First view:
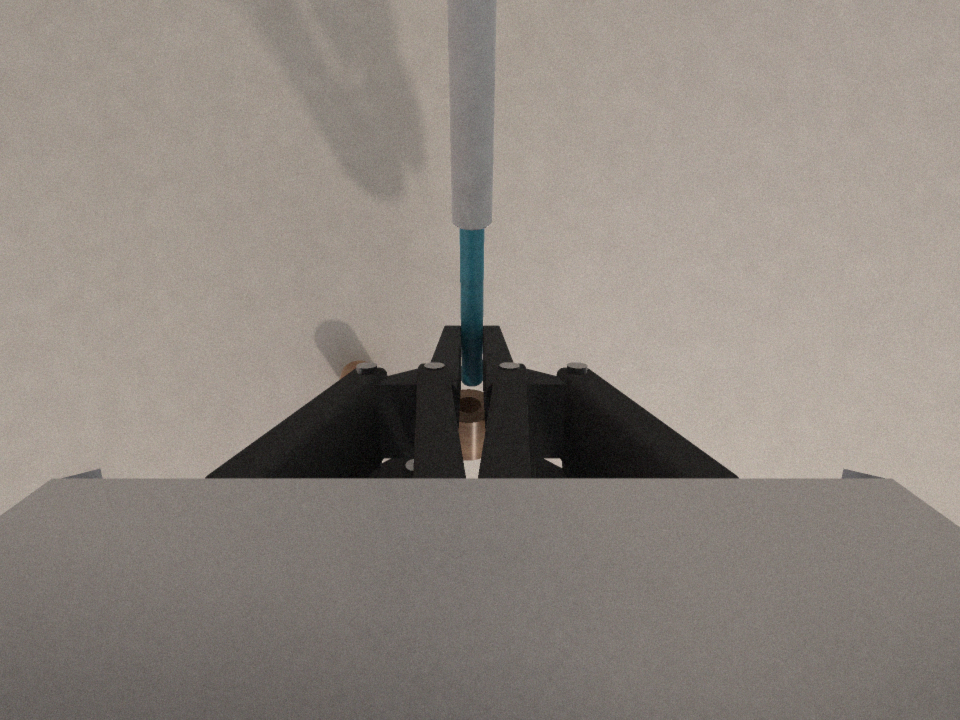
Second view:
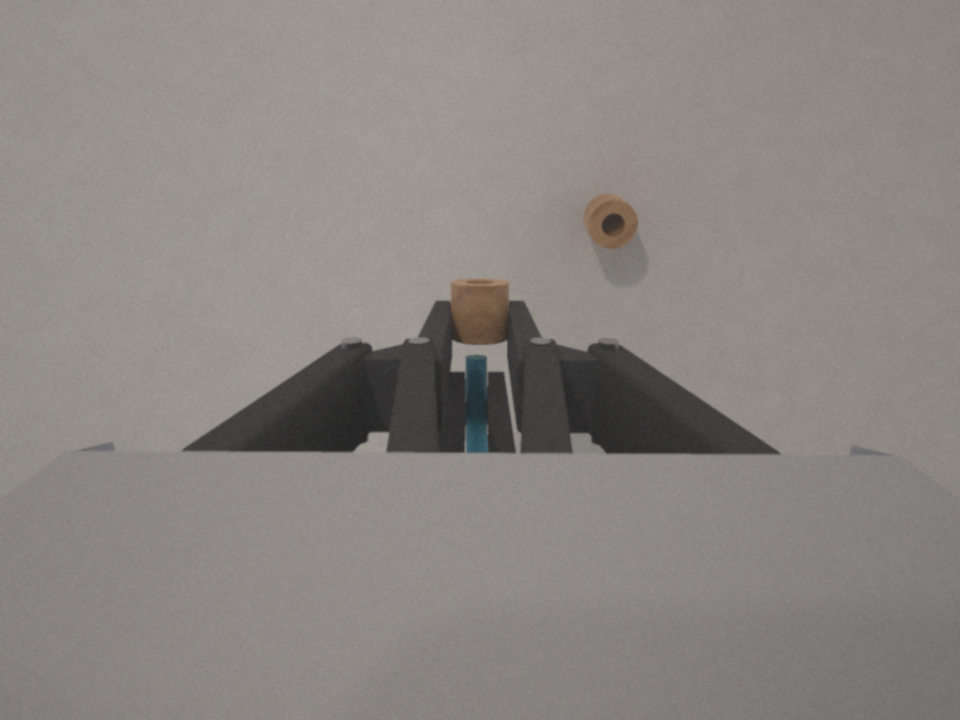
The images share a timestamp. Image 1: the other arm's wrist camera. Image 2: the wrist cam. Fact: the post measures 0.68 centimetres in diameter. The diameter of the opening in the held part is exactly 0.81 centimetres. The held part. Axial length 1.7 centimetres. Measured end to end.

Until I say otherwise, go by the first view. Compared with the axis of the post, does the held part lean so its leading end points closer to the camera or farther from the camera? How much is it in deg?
farther, 1 degree

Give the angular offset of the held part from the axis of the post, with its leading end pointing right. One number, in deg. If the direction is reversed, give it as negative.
0

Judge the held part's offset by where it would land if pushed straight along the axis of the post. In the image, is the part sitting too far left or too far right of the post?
Left

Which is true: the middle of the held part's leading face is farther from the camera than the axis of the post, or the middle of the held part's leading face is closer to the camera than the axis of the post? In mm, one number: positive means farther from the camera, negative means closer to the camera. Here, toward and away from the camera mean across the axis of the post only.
-4.5

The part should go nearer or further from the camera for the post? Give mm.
Further, 4.5 mm.
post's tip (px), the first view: (471, 380)
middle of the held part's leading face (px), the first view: (468, 404)
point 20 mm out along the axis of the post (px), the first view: (471, 425)
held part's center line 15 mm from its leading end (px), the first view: (468, 438)
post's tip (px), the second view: (476, 357)
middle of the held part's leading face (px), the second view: (479, 338)
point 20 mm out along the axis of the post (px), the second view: (475, 292)
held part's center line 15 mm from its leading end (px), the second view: (479, 288)
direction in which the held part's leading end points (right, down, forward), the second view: [0.00, 0.97, 0.26]
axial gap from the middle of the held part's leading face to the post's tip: 6.7 mm
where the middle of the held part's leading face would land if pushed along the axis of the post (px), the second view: (479, 360)
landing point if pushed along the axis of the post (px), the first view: (468, 388)
